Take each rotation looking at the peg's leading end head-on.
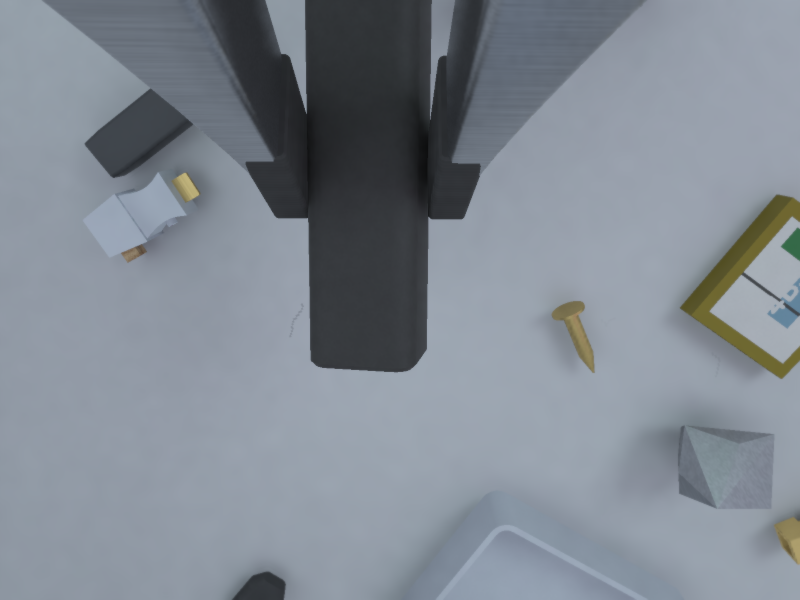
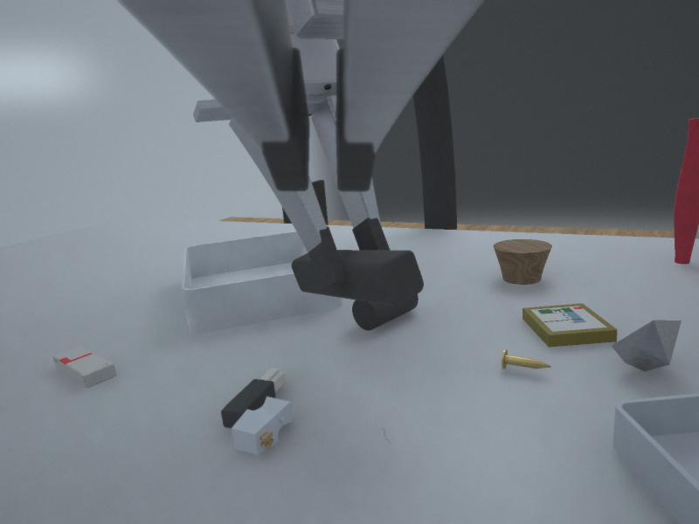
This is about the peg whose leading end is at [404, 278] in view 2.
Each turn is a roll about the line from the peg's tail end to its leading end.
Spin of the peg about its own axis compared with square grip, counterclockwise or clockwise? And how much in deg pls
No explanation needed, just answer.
counterclockwise, 12 degrees
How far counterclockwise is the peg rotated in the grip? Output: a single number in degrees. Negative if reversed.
12
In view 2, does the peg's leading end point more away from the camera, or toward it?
toward
